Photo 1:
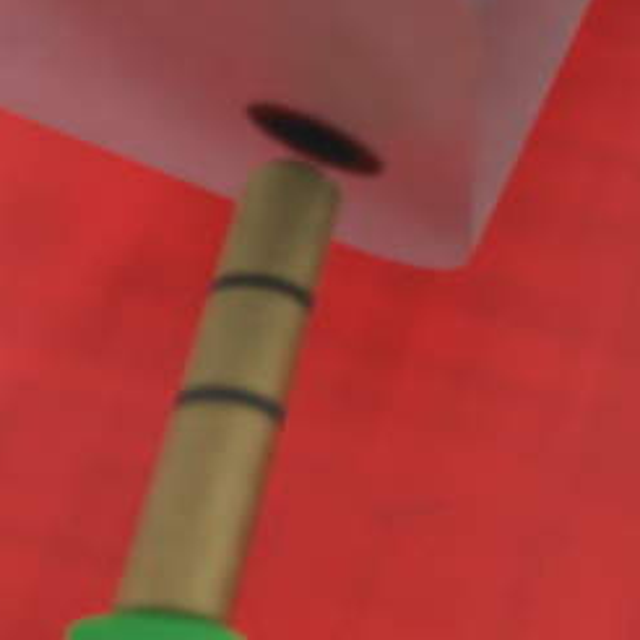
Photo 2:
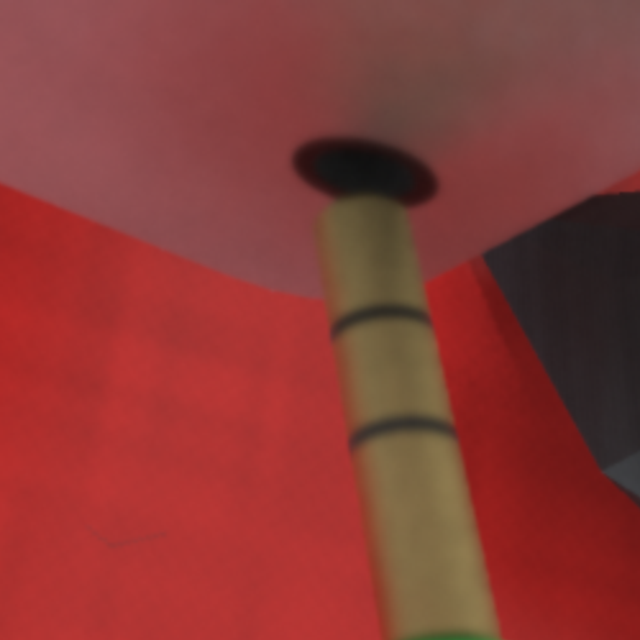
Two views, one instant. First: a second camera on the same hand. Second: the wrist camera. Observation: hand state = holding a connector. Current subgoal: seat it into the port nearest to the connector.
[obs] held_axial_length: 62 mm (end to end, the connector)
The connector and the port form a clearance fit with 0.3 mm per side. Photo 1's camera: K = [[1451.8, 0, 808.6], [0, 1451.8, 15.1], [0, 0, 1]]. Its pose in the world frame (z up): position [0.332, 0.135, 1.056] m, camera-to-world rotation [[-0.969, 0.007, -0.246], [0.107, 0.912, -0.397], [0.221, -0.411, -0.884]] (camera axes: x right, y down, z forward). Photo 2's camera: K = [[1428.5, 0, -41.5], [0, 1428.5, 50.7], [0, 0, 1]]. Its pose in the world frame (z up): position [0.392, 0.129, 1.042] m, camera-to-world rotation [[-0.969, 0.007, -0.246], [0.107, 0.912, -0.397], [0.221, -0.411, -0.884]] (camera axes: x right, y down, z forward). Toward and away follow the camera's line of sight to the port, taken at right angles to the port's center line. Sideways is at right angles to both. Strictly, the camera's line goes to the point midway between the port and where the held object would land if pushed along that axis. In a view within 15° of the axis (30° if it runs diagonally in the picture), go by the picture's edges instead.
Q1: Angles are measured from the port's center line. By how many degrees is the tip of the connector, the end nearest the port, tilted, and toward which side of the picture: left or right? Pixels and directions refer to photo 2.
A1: 19° to the left
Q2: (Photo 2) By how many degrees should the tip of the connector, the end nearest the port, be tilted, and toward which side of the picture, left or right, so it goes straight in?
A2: 19° to the right
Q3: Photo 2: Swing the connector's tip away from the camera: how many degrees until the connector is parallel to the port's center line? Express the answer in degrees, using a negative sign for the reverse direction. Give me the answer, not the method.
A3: -8
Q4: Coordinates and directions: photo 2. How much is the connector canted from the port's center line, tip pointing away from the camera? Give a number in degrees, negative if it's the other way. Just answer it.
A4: 8
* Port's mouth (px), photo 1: (315, 140)
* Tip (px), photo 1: (296, 178)
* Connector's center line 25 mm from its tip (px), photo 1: (190, 550)
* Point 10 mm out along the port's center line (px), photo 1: (242, 273)
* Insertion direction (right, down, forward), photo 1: [0.31, -0.83, 0.46]
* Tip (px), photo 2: (357, 211)
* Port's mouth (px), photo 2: (364, 173)
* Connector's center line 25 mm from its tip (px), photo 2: (428, 577)
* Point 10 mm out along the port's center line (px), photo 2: (336, 304)
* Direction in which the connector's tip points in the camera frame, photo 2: [0.01, -0.77, 0.64]
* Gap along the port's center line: 3 mm
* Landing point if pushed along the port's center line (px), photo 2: (365, 174)
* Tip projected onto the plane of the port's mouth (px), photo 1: (316, 141)
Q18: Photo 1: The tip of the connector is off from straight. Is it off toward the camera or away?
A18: away
